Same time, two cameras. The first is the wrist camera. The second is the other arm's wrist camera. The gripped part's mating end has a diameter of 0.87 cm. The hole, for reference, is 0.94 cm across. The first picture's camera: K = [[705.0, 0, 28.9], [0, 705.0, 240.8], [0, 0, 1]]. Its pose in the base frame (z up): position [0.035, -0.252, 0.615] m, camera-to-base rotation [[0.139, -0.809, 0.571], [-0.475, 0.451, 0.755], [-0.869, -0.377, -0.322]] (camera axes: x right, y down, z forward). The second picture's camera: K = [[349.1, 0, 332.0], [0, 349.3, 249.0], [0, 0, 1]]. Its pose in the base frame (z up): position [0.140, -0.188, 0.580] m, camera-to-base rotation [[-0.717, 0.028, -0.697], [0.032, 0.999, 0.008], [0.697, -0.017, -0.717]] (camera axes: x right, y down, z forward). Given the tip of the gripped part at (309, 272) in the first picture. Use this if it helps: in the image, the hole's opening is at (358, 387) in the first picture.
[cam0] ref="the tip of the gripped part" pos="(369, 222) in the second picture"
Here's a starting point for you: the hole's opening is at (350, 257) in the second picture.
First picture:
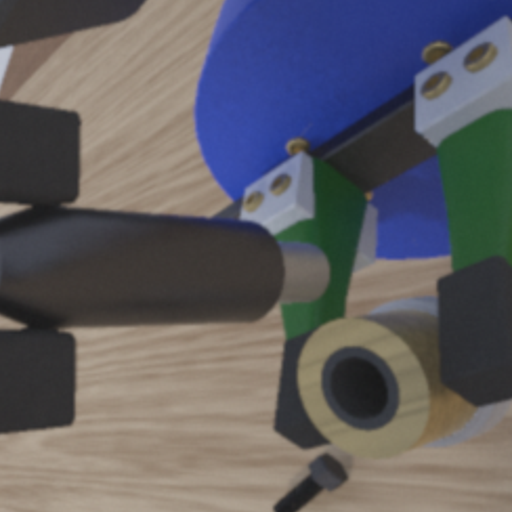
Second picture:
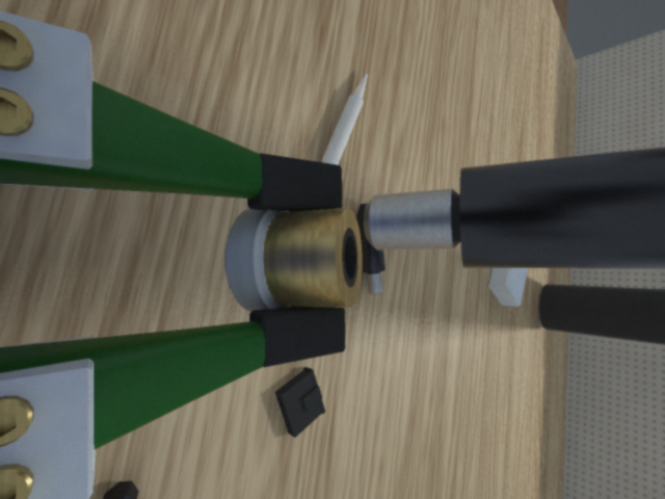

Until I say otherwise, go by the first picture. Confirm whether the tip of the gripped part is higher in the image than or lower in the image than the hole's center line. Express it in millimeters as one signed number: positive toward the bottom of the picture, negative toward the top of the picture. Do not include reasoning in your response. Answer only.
-17.9

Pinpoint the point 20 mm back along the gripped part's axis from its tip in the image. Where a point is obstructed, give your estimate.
(210, 270)

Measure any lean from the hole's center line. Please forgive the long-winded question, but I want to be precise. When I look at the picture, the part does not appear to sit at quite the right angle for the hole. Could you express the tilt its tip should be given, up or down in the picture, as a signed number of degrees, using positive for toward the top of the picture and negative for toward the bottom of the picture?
+5.1°

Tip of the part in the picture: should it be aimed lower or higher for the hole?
higher

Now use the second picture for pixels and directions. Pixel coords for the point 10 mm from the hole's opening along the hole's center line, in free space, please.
(397, 256)

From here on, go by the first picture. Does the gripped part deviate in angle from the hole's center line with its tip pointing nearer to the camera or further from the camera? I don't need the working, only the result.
Nearer

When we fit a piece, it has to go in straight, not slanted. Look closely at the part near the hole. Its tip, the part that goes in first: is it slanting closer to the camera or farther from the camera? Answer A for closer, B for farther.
A

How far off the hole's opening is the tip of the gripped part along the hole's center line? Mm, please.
8.0 mm

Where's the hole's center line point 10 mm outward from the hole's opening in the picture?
(318, 398)

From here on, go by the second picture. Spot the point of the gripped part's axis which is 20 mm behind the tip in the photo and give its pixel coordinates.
(509, 216)

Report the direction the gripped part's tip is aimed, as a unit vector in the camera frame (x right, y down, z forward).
[-0.92, 0.02, 0.40]

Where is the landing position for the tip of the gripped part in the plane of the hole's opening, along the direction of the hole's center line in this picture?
(322, 225)

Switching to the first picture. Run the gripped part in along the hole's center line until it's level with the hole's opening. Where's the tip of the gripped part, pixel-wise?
(341, 269)

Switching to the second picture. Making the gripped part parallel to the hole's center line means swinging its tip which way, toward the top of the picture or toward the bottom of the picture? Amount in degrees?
0.5 degrees down

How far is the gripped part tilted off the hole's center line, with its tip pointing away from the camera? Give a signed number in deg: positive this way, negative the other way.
5.3
